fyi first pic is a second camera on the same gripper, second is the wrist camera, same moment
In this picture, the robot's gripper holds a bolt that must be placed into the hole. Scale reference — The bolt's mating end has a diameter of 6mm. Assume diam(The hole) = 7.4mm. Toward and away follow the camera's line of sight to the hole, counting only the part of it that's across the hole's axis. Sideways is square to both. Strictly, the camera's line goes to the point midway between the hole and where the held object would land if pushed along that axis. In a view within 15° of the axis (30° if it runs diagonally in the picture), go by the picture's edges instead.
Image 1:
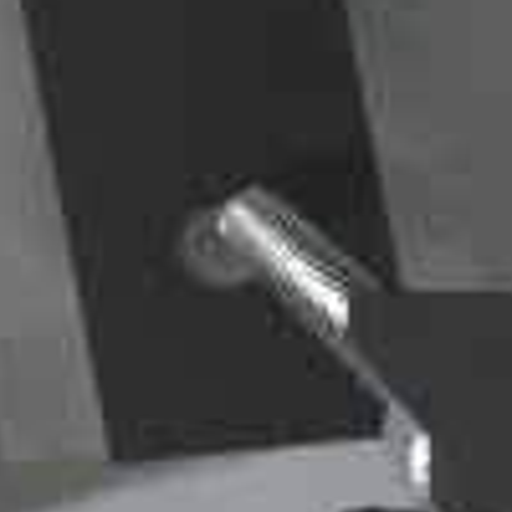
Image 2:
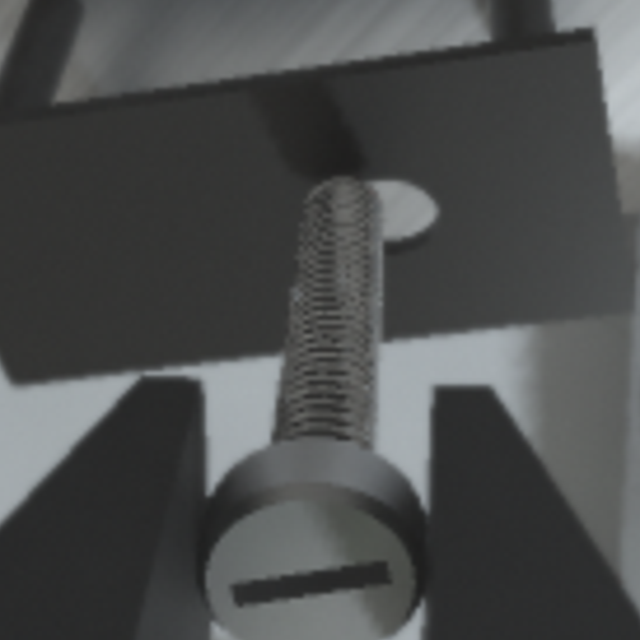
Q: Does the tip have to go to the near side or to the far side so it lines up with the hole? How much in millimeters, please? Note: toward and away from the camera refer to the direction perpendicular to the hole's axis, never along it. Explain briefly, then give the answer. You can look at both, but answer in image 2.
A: Image 2: tip at (344, 211), hole at (388, 218)
Image 1: tip at (254, 220), hole at (225, 248)
Let g be the gap along the axis, d the offset away from image 2's camera, and s the offset to the right in image 2
s ≈ -3.3 mm
In image 2 it looks -0.4 mm out along the axis: 0.67 g + 0.75 d + 0.02 s = -0.4
In image 1 it looks 3.1 mm across the axis (right is positive): -0.9 d - 0.43 s = 3.1
Solving: g = 1.6 mm, d = -1.9 mm
=> Far side, 1.9 mm

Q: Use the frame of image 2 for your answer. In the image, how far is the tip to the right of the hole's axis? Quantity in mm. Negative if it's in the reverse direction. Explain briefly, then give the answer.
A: Tip at (344, 211), hole at (388, 218)
Gap along the axis ≈ 1.6 mm
Pushed straight in, it lands at (346, 196)
Its miss has a component of 44.1 px left
Scale that way ≈ 13.5 px/mm
Offset = 44.1 / 13.5 = 3.3 mm
=> -3.3

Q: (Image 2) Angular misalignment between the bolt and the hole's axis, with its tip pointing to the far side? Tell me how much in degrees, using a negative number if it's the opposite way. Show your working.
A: If it were straight, the bolt would be seen about 42° from end-on
It's seen about 29° from end-on
Its back end leans 42 - 29 = 13° to the near side, so its tip points to the far side
=> 13
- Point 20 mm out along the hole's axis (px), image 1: (268, 352)
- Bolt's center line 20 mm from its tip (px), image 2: (330, 369)
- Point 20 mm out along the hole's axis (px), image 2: (377, 427)
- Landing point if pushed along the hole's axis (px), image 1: (251, 213)

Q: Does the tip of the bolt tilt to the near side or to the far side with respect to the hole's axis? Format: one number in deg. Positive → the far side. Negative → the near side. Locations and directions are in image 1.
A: -6

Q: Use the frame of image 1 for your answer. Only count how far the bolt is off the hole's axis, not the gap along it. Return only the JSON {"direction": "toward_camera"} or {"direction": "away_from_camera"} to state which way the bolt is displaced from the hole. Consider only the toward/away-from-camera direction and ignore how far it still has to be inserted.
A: {"direction": "toward_camera"}

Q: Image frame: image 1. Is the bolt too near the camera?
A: Yes
